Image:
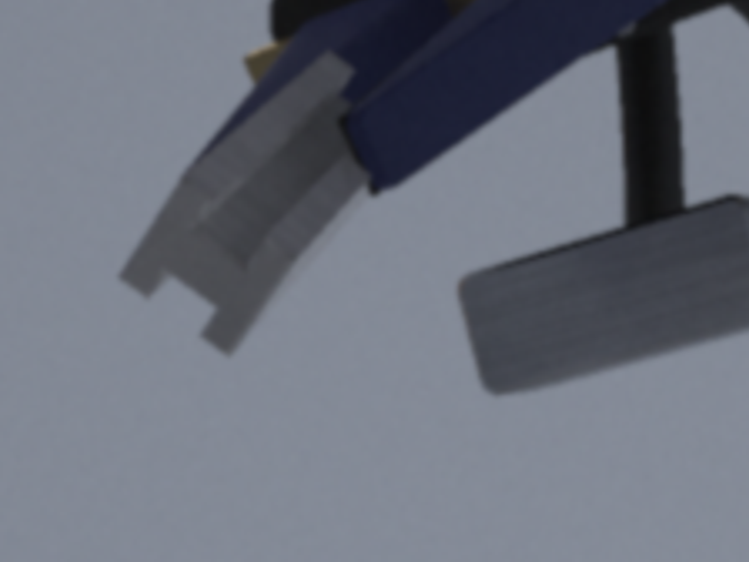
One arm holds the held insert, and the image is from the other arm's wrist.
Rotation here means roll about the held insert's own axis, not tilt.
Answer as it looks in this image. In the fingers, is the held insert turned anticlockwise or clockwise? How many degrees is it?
31° anticlockwise
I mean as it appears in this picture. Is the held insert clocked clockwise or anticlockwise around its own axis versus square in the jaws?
anticlockwise
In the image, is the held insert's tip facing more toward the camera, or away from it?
toward
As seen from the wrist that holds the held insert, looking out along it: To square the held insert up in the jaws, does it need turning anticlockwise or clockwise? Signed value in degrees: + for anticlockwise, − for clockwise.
+31
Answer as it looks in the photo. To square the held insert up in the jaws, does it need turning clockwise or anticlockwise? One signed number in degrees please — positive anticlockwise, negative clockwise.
-31
